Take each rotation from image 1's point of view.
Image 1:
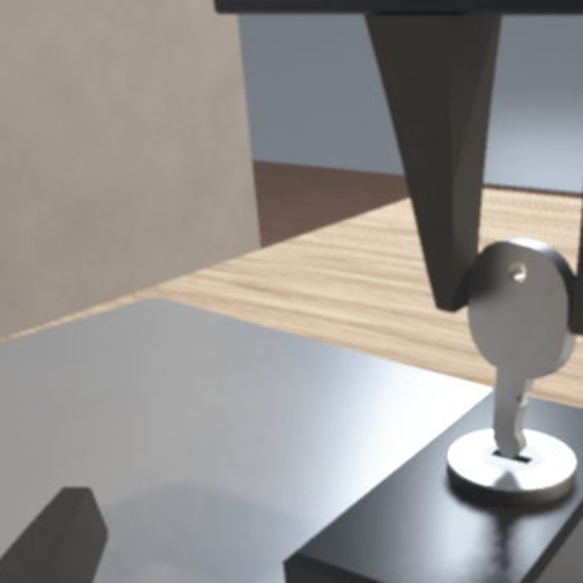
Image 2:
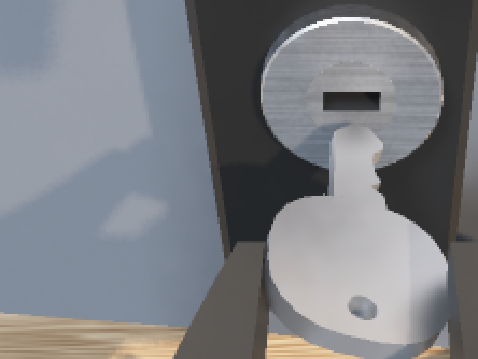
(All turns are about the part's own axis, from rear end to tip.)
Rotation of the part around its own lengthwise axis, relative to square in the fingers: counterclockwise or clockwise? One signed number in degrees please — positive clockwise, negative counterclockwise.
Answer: 18.6
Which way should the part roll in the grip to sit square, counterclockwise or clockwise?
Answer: Counterclockwise
